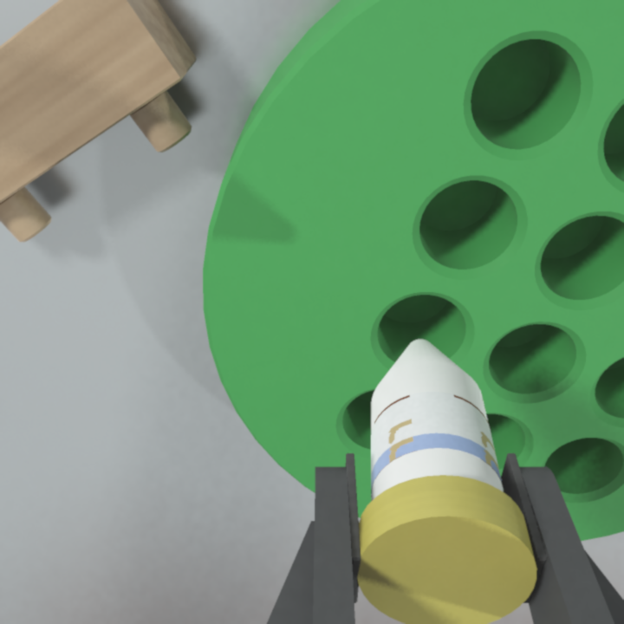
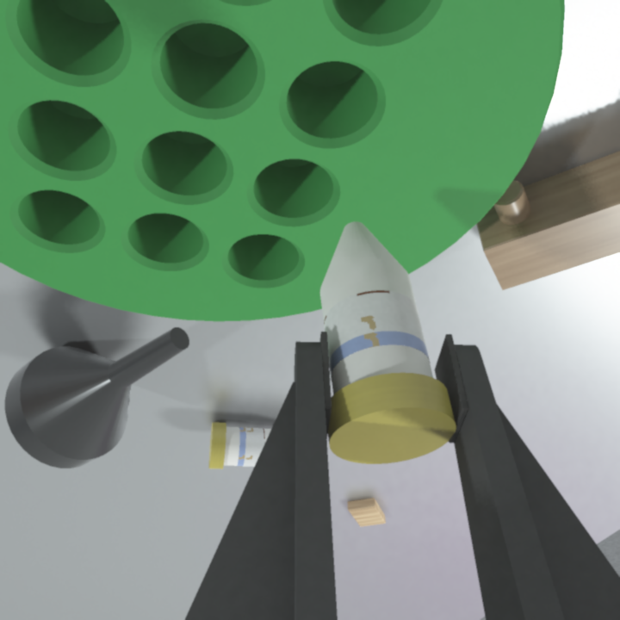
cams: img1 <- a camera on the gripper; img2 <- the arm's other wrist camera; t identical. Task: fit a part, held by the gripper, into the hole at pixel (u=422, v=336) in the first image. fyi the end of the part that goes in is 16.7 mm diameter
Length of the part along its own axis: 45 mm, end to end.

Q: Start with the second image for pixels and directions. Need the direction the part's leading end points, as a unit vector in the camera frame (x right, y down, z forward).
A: [-0.09, -0.80, 0.59]
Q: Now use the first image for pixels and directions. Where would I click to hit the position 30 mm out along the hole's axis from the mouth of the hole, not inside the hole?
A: (444, 434)
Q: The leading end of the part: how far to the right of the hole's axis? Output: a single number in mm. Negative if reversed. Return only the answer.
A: -0.9
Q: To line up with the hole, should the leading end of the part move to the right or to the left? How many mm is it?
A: 0.9 mm right
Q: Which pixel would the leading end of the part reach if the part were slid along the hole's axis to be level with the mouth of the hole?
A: (406, 285)
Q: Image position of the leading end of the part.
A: (420, 349)
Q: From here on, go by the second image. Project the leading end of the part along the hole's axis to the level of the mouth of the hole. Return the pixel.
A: (346, 154)
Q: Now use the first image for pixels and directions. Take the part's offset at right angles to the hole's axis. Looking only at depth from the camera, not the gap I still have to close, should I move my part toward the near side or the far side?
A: Toward the far side.
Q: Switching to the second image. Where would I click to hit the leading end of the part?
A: (354, 229)
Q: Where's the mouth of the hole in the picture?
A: (332, 106)
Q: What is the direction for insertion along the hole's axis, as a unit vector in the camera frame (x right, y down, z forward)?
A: [-0.04, -0.81, 0.59]
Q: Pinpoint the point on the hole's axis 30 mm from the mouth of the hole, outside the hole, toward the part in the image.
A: (342, 213)
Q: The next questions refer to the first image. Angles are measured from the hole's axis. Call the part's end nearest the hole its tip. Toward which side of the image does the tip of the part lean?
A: Right
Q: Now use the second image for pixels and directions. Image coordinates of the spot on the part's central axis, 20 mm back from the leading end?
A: (369, 310)
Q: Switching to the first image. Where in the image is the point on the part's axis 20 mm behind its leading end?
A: (429, 428)
